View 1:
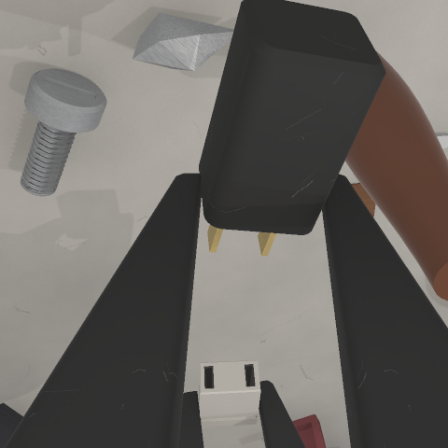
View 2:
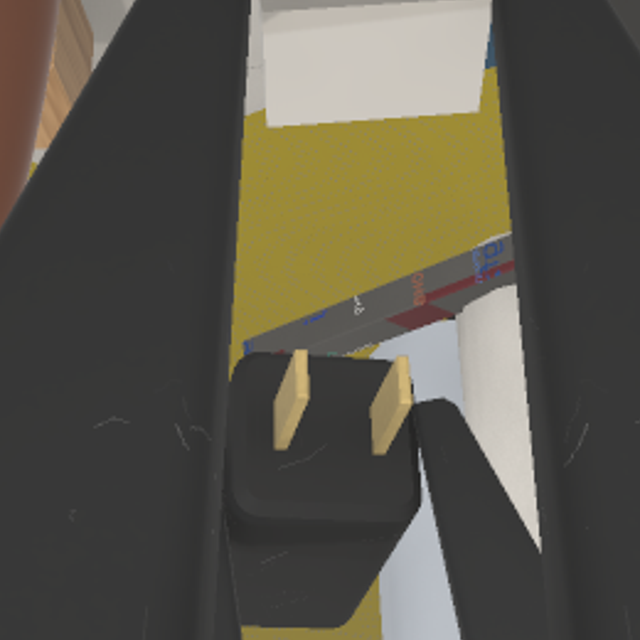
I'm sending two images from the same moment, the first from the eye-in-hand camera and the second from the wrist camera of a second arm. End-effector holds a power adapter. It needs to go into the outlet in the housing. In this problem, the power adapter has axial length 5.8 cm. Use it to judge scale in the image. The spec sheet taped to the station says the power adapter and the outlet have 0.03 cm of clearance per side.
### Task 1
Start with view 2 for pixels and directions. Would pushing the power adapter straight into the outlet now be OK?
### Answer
Not yet. Swing the power adapter's back end 11° right, pivoting on its tip. Twist it 3° clockwise, as seen from its back end. Then guide it straight in.
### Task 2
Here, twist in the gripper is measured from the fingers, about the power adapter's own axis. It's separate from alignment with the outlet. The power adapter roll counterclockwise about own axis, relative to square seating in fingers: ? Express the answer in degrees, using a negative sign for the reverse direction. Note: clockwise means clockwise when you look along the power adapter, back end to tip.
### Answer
+8
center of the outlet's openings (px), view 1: (229, 376)
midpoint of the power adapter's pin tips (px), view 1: (236, 245)
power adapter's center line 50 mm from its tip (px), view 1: (300, 67)
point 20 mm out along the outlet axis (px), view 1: (231, 340)
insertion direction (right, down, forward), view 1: [-0.06, 0.74, 0.67]
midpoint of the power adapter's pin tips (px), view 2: (354, 375)
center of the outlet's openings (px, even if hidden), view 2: (366, 73)
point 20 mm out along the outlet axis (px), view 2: (361, 193)
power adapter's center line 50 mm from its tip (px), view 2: (279, 533)
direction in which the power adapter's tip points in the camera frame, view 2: [0.21, -0.64, -0.74]
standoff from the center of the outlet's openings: 61 mm
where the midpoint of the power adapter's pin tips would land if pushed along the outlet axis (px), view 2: (366, 72)
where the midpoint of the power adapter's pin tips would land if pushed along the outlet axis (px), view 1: (229, 375)
